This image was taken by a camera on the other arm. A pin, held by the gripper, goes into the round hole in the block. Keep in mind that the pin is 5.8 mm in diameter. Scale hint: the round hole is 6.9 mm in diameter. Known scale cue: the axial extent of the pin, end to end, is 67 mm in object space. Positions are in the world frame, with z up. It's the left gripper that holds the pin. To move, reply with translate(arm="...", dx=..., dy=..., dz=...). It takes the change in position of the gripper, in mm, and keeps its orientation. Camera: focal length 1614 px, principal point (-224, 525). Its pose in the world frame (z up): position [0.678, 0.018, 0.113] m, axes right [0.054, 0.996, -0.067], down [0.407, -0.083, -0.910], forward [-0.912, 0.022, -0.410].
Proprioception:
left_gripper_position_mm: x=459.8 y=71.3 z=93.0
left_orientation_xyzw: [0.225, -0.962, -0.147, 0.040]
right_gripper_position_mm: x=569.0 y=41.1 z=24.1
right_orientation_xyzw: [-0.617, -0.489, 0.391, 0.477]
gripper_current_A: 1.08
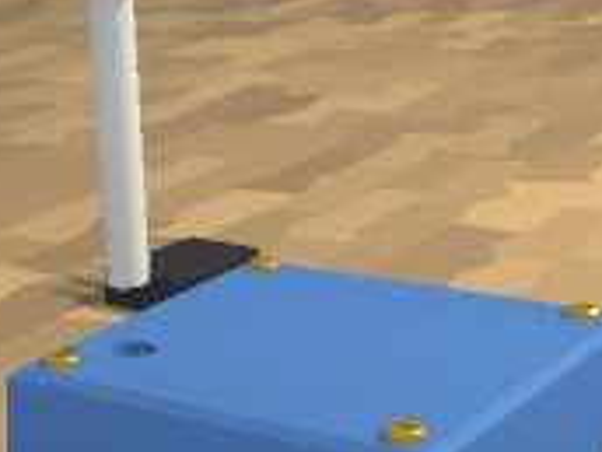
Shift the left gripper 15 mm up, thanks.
translate(arm="left", dx=0.0, dy=0.0, dz=15.0)
